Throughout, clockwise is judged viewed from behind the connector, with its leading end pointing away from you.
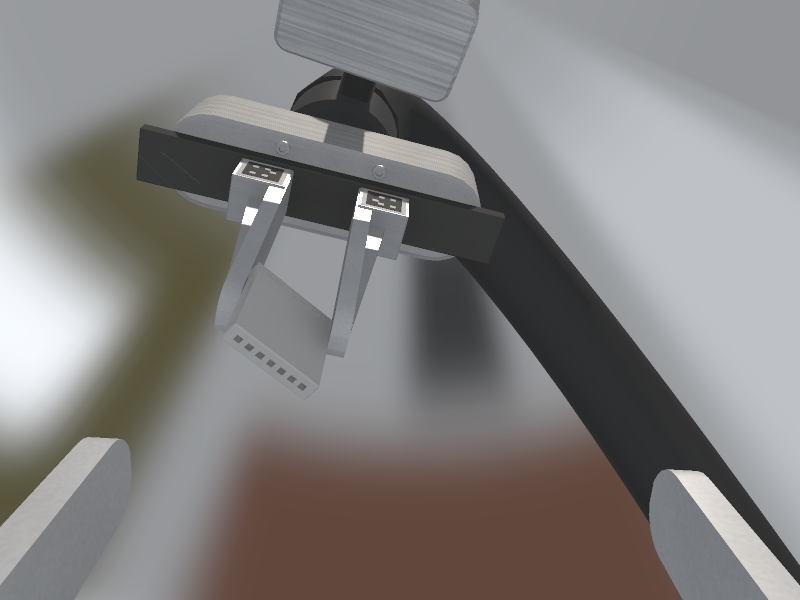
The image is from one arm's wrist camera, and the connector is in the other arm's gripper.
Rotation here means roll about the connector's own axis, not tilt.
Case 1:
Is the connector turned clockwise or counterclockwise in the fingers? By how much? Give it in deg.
Counterclockwise, 30°
